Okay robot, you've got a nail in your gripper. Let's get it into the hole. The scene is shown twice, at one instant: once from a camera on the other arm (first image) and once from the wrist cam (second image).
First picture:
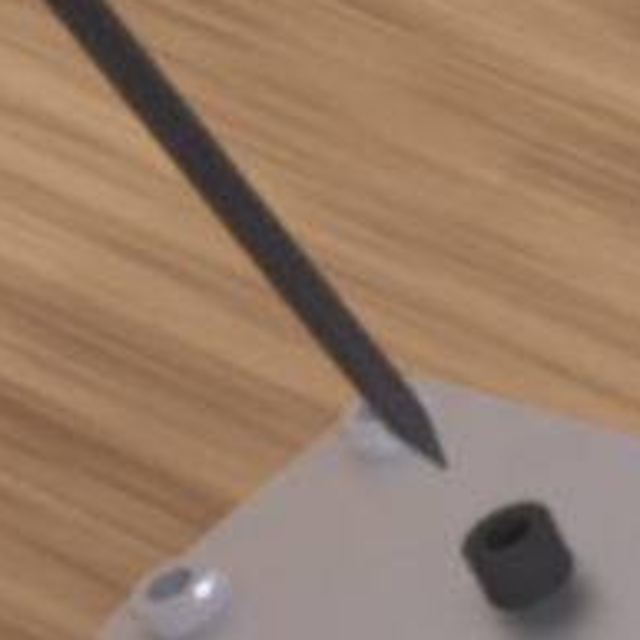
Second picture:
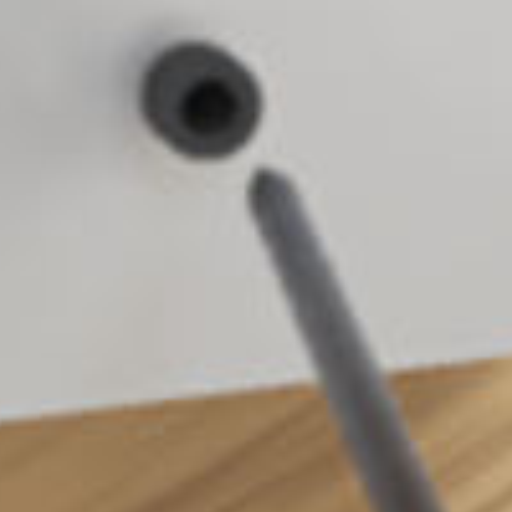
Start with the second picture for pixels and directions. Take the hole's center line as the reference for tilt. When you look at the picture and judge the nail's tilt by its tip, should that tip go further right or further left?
The tip should go further left.
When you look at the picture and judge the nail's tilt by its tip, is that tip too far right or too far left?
The tip is too far right.
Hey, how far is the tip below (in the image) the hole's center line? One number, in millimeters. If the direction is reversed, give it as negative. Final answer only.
1.9
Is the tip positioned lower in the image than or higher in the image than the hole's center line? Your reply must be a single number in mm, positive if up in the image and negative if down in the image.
-1.9
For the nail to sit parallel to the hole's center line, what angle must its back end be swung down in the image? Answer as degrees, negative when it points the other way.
-7
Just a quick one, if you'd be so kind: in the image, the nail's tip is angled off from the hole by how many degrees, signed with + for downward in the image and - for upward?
-7°
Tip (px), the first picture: (446, 468)
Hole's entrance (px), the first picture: (506, 532)
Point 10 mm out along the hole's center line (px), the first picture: (439, 407)
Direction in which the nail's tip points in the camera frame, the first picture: [0.51, 0.69, 0.51]
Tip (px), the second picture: (259, 168)
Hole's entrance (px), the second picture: (209, 108)
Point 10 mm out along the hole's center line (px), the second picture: (256, 146)
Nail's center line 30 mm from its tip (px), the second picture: (361, 402)
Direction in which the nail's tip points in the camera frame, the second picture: [-0.25, -0.25, 0.94]
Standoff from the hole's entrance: 7.0 mm
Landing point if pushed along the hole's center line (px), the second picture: (226, 140)
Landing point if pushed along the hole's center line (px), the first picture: (493, 555)
